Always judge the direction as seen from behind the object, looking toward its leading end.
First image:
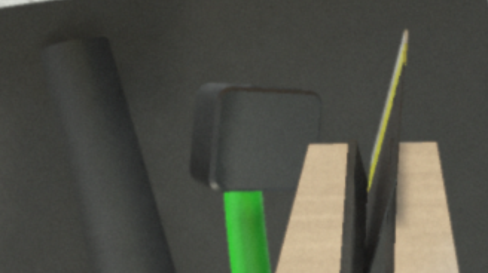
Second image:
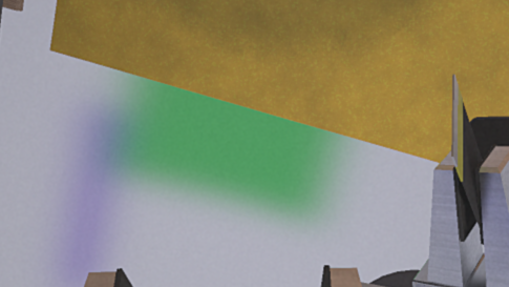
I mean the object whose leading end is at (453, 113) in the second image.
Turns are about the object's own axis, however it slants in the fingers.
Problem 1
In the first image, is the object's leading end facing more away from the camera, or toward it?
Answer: Away
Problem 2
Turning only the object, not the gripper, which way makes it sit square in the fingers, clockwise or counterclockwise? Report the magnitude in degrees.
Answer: 15° counterclockwise
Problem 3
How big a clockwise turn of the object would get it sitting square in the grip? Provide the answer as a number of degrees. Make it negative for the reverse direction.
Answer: -15
